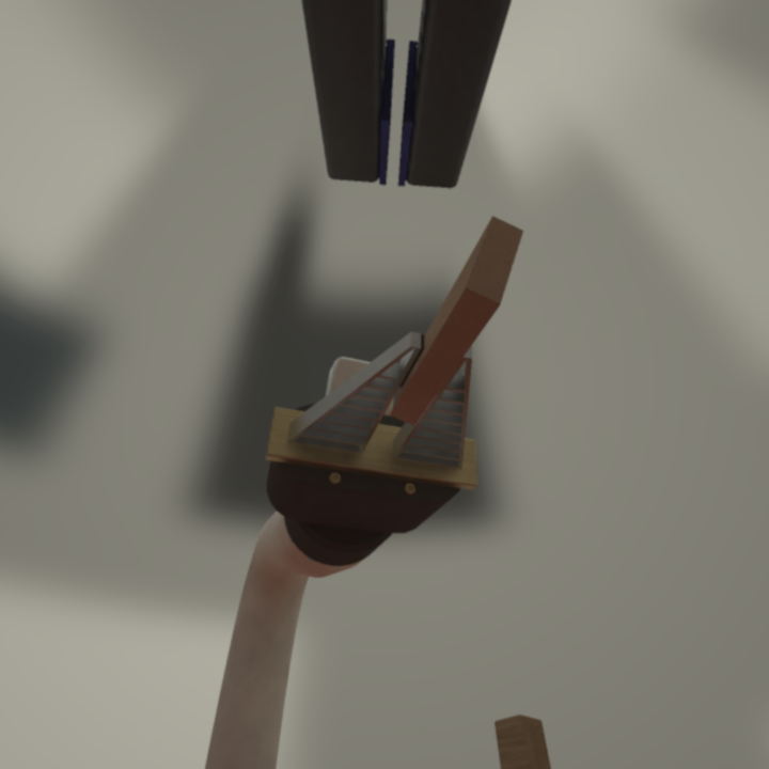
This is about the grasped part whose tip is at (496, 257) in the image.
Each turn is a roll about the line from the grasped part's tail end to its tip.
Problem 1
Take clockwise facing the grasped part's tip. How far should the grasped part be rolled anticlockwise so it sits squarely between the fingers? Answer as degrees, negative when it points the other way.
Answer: 17
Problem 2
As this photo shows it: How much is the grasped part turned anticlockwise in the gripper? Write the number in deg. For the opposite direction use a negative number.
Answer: -17
